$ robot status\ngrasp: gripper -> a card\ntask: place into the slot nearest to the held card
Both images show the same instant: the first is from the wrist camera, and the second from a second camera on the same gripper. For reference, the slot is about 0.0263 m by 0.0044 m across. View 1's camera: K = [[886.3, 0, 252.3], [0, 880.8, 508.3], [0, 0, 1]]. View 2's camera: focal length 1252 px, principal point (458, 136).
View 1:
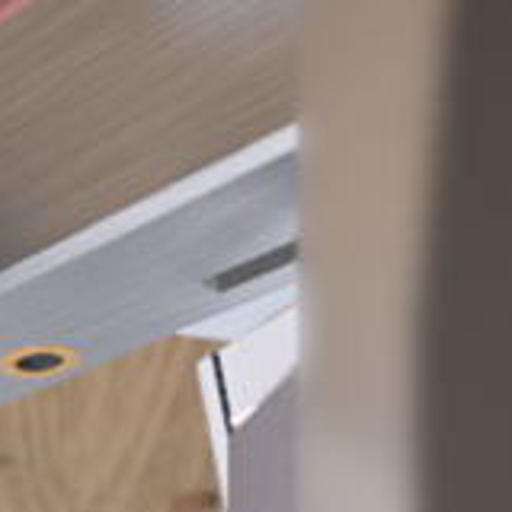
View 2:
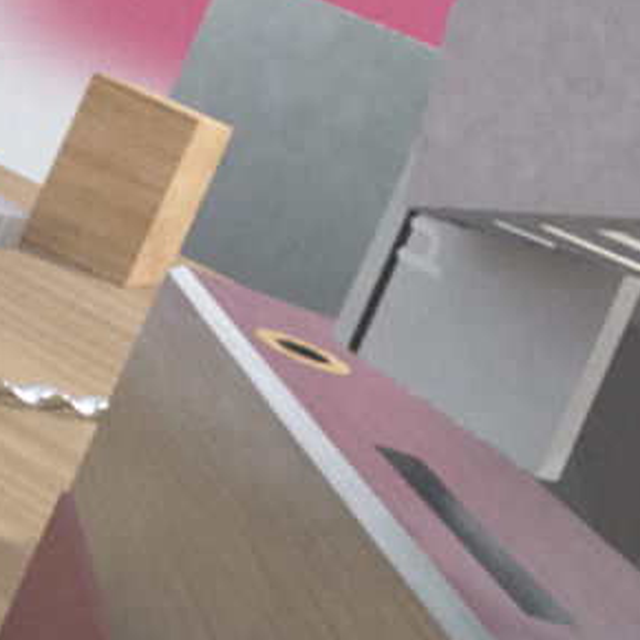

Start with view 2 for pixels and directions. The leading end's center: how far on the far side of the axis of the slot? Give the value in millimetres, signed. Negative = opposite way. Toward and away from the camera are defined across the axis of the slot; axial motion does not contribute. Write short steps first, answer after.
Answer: View 2: leading end at (432, 403), slot at (464, 524)
View 1: leading end at (277, 319), slot at (318, 240)
Let g be the gap along the axis, d the offset away from view 2's camera, and s the offset to the right in view 2
s ≈ -5.4 mm
In view 2 it looks 6.5 mm out along the axis: 0.97 g + 0.24 d + 0.01 s = 6.5
In view 1 it looks -6.1 mm across the axis (right is positive): -0.98 d + 0.22 s = -6.1
Solving: g = 5.5 mm, d = 5.0 mm
Answer: 5.0
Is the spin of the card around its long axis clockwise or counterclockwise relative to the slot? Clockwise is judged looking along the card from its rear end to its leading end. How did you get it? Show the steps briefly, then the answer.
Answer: Across its leading end, its midline runs from (339, 340) to (546, 481)
Matched to the slot, that would run from (375, 351) to (505, 470)
So it's rolled about 17° counterclockwise
Answer: counterclockwise
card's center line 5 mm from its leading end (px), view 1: (286, 363)
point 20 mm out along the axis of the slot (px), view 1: (361, 425)
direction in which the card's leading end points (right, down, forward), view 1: [-0.19, -0.96, 0.19]
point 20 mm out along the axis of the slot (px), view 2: (585, 250)
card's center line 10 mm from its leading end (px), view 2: (489, 275)
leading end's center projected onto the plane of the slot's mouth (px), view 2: (401, 474)
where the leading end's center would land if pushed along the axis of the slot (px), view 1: (267, 272)
